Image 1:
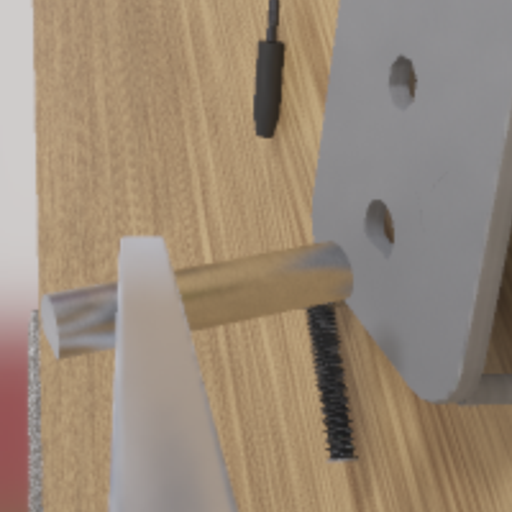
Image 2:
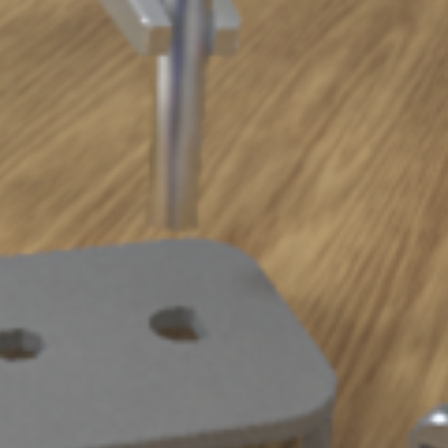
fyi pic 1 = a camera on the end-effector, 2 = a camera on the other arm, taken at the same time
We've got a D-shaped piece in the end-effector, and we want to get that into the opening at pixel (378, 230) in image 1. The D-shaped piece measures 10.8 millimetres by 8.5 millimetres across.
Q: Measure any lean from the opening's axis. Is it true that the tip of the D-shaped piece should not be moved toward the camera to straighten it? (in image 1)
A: No
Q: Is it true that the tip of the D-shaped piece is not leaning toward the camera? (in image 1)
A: Yes
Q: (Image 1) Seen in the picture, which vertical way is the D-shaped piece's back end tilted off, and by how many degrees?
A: Down, 9°
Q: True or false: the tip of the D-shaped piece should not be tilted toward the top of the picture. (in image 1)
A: True
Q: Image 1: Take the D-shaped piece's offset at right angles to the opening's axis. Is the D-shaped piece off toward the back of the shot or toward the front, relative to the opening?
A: Toward the front
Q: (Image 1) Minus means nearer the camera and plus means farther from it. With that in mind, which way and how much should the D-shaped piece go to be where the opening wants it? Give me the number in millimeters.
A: +10.5 mm
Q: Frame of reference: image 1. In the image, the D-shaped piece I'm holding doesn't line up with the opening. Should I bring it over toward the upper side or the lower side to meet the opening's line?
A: upper
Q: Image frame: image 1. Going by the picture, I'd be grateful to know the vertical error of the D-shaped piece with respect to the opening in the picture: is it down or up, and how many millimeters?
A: Down, 7.5 mm
